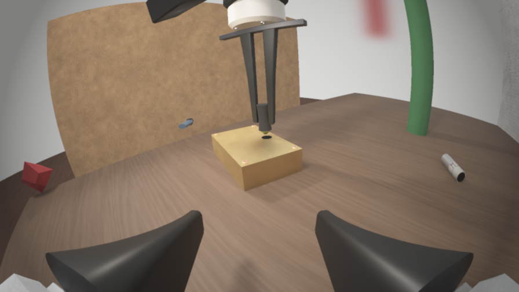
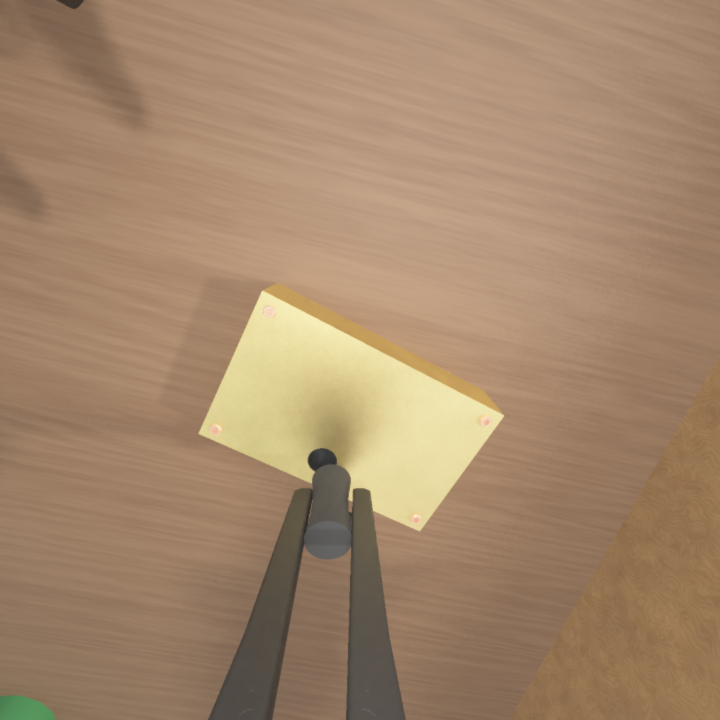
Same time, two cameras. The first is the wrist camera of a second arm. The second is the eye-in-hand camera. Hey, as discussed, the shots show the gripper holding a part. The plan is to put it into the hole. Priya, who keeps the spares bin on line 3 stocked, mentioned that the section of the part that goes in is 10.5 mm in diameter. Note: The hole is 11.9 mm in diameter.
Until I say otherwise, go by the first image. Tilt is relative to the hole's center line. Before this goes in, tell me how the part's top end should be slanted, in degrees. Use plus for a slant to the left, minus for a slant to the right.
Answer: -2°

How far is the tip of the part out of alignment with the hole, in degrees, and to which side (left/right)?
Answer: 2 degrees, right

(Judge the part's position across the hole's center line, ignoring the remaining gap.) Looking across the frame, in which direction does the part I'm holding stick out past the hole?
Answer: To the left.

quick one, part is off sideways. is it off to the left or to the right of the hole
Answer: to the left

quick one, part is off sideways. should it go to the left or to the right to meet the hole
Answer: to the right

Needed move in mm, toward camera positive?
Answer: 6 mm
